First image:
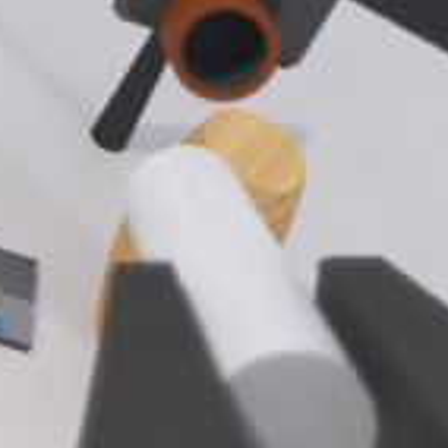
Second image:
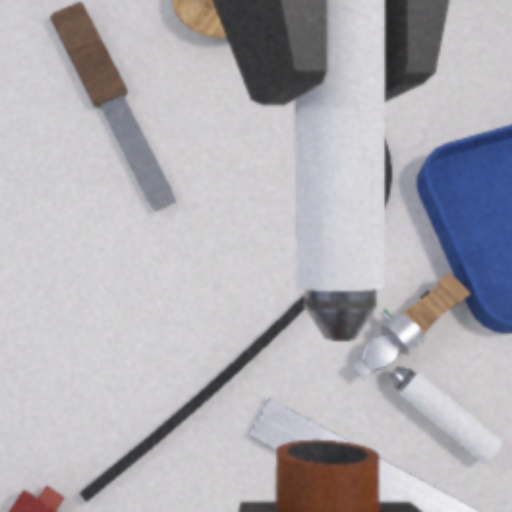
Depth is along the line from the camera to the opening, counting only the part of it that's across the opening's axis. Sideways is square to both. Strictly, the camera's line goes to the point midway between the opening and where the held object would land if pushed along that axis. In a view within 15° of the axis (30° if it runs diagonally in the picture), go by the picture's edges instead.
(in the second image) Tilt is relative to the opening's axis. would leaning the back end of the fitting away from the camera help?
yes
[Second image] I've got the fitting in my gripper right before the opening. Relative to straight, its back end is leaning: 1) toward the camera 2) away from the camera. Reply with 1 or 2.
1
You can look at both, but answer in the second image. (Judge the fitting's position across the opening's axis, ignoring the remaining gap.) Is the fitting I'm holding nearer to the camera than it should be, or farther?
It's farther than it should be.
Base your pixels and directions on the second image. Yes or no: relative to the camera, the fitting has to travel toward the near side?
Yes
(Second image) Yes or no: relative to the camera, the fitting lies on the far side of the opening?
Yes
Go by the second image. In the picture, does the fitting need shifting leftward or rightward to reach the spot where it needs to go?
It needs shifting leftward.
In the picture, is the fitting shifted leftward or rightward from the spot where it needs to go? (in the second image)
It's shifted rightward.
